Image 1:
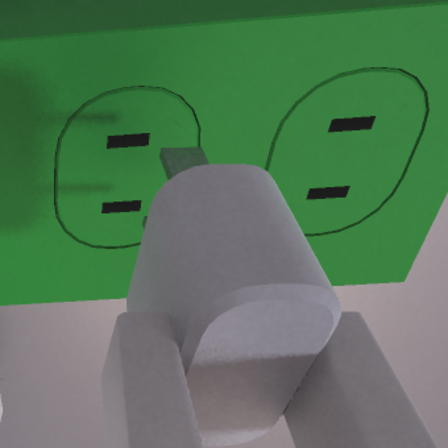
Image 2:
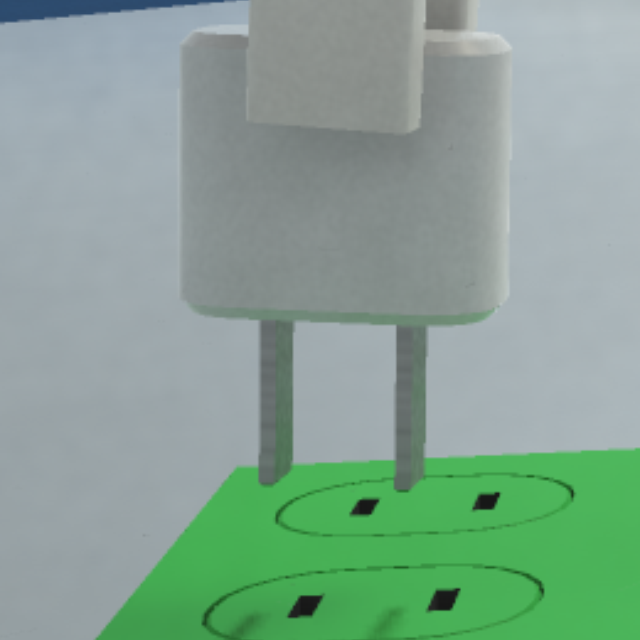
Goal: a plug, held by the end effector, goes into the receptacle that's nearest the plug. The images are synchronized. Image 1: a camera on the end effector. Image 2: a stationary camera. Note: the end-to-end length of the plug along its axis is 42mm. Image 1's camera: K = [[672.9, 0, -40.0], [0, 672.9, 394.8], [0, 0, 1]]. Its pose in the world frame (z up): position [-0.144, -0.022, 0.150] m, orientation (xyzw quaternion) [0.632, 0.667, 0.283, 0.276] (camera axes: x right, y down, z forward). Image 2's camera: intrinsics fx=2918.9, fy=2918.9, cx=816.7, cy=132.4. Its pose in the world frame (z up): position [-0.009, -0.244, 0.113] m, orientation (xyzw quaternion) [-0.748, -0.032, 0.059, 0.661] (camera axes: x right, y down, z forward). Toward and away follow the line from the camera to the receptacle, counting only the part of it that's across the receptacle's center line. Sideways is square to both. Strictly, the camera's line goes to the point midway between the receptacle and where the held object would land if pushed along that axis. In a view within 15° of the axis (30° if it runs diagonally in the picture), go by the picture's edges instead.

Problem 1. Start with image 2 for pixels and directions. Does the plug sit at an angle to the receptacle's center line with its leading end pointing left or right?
left

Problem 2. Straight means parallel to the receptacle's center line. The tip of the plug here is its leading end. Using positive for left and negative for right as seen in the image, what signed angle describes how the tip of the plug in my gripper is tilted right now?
4°

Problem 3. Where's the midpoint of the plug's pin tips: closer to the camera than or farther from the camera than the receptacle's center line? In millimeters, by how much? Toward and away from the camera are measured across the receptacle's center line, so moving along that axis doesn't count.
5.9 mm farther

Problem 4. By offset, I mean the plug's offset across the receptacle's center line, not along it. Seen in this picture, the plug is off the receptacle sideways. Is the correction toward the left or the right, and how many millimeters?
Toward the right, 2.2 mm

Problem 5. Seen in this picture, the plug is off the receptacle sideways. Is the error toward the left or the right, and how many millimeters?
Toward the left, 2.2 mm

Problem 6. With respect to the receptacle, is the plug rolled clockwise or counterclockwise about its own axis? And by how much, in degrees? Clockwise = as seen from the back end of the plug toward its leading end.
5° clockwise
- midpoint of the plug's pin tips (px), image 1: (170, 185)
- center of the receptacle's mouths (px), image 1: (124, 175)
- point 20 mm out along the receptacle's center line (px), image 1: (144, 238)
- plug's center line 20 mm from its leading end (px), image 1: (199, 265)
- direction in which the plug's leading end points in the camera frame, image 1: [-0.02, -0.77, 0.63]
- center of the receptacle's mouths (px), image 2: (374, 603)
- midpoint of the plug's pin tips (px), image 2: (342, 483)
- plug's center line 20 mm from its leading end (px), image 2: (344, 270)
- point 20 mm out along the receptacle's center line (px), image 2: (360, 389)
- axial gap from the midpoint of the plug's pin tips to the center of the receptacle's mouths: 10.1 mm
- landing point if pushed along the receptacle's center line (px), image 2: (349, 588)
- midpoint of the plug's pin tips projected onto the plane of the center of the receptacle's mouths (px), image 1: (158, 156)
